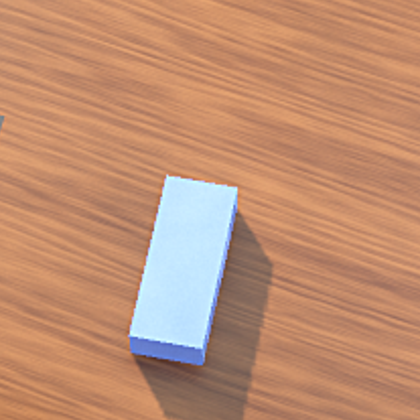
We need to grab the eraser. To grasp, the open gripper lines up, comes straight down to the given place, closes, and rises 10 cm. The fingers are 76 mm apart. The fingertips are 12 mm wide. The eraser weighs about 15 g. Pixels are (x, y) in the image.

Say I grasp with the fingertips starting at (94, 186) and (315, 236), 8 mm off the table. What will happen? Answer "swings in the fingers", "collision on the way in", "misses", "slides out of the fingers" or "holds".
holds
